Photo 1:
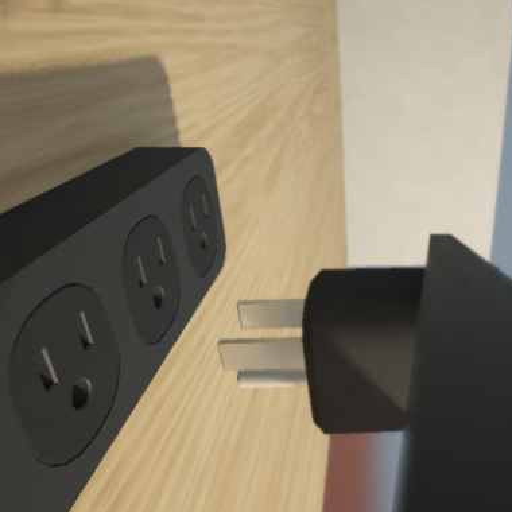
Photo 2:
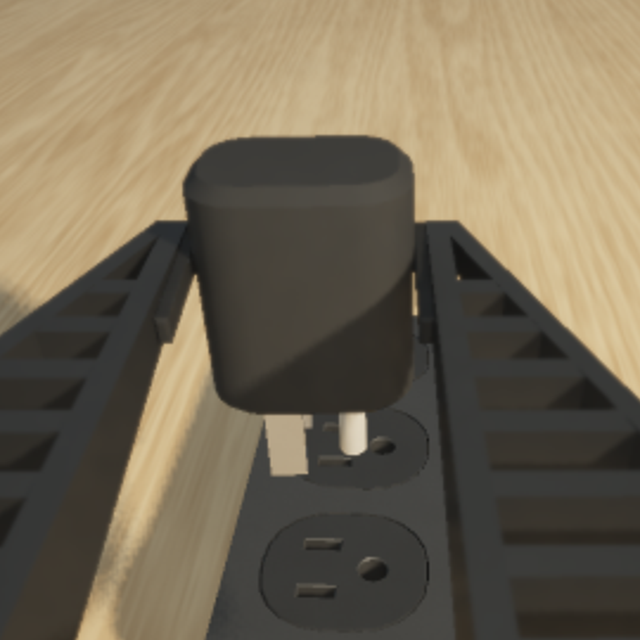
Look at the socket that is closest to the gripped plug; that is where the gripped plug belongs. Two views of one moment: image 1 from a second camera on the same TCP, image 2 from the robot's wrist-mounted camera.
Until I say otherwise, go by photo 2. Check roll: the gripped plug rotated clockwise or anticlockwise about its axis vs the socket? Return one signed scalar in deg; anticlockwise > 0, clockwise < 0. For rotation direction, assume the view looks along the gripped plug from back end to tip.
+3
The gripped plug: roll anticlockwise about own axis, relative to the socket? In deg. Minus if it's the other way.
+3
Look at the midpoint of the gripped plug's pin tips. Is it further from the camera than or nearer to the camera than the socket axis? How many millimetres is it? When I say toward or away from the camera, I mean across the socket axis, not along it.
0.4 mm nearer
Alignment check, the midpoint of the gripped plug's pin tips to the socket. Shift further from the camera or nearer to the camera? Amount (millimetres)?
0.4 mm further
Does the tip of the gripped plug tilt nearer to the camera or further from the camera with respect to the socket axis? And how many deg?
2 degrees further
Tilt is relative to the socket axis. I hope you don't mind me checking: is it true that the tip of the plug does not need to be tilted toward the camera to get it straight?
No
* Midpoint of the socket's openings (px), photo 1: (73, 371)
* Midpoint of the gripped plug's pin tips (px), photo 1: (235, 354)
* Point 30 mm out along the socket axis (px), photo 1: (228, 366)
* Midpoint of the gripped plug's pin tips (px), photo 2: (321, 449)
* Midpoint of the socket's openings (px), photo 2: (344, 567)
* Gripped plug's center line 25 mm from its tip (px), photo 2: (312, 334)
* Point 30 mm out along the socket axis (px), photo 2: (341, 455)
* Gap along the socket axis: 32.0 mm
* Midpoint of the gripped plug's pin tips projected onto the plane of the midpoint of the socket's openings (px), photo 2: (326, 570)
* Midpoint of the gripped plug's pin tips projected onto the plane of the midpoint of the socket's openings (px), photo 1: (66, 359)
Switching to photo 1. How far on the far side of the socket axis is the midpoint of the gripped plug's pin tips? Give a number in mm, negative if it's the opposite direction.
-2.8
